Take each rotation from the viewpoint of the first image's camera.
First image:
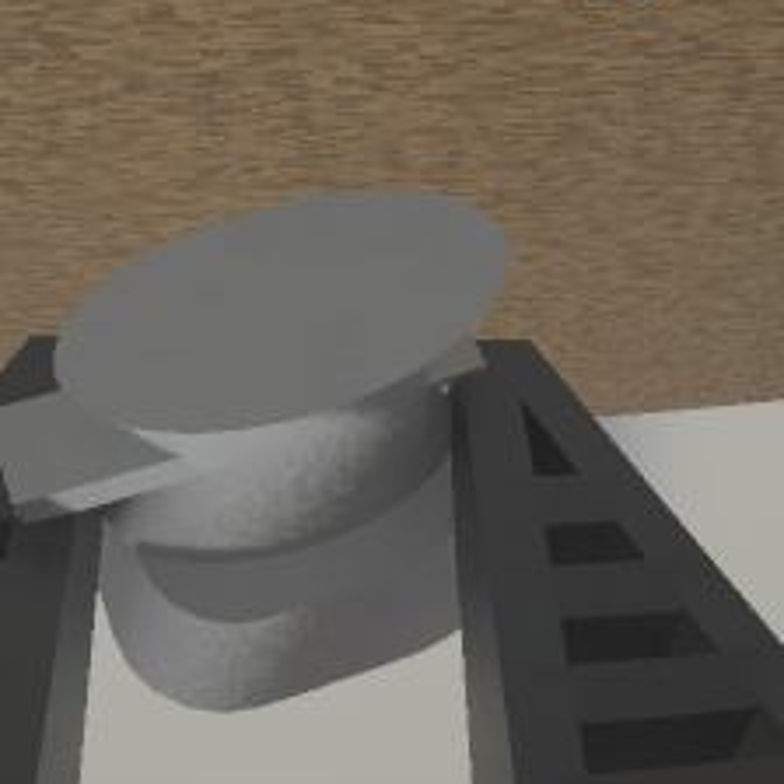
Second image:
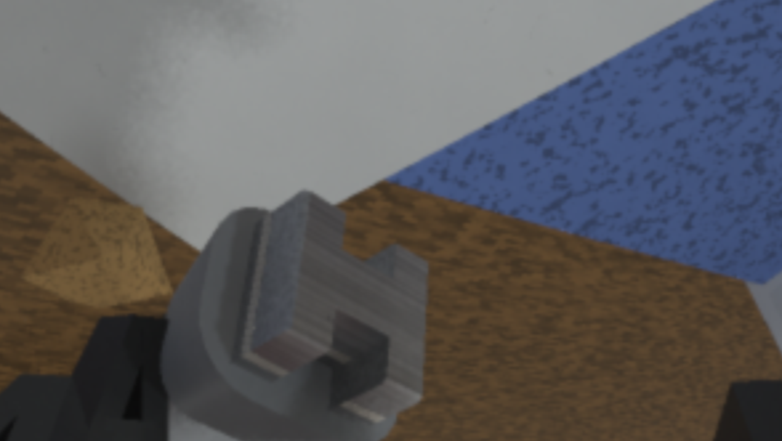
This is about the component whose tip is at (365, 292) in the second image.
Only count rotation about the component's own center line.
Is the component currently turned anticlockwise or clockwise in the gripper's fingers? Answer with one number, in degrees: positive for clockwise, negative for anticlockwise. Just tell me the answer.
-20

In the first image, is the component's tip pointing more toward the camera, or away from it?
away

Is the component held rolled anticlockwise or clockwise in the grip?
anticlockwise
